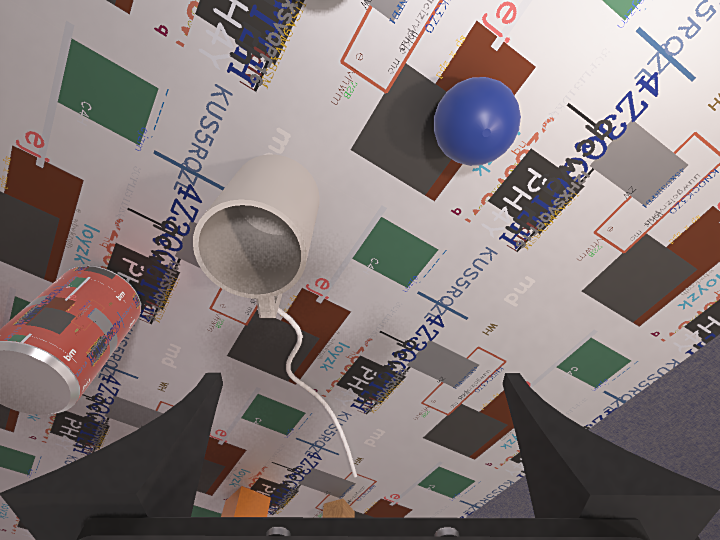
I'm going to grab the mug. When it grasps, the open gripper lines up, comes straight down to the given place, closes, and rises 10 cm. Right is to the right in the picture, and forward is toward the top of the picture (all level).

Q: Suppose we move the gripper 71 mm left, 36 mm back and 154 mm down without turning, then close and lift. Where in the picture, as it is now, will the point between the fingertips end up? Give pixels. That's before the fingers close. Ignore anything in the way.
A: (259, 249)

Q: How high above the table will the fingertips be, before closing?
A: 71 mm

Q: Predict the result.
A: It's held firmly, and lifts cleanly.

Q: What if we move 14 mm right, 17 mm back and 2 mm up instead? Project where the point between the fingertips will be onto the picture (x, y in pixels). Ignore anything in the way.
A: (403, 416)

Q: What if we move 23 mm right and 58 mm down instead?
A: (413, 282)
